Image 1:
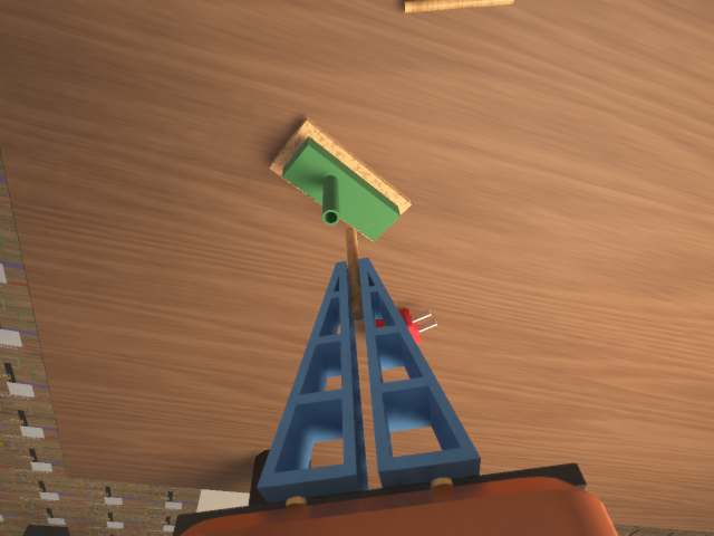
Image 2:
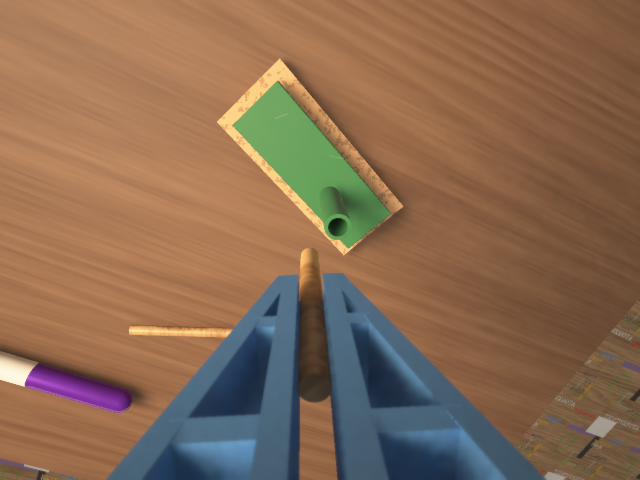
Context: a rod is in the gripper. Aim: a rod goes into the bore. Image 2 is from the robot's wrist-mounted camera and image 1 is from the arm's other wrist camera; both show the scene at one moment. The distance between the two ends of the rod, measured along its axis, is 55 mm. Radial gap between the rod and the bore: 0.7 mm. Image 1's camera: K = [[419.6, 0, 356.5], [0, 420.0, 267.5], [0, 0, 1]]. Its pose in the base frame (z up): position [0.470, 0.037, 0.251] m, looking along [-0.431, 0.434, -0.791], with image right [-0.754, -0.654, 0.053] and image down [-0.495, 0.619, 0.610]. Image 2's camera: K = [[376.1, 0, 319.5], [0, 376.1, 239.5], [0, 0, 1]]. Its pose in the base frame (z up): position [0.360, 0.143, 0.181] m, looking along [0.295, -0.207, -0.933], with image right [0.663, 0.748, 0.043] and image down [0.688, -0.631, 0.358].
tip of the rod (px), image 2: [309, 256]
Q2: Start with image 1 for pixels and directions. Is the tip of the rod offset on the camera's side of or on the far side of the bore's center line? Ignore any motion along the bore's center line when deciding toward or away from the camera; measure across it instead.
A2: camera's side
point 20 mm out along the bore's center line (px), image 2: [344, 249]
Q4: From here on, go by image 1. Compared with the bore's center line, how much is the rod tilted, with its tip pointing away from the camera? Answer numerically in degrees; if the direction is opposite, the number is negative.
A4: -2
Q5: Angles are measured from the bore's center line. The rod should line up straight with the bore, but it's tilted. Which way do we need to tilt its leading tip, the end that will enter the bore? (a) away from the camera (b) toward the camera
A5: a
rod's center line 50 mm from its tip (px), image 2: [314, 366]
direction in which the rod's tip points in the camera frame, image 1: [-0.06, -0.64, 0.77]
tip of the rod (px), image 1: [350, 232]
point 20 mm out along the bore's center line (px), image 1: [331, 238]
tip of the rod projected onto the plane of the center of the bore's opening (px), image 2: [308, 233]
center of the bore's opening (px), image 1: [331, 217]
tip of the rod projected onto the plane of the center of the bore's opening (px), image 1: [349, 211]
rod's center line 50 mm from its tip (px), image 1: [357, 305]
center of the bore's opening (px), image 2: [337, 227]
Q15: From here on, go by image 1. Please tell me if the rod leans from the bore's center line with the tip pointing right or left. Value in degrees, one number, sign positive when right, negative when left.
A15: 0
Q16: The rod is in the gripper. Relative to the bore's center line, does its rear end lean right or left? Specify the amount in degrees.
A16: 0 deg
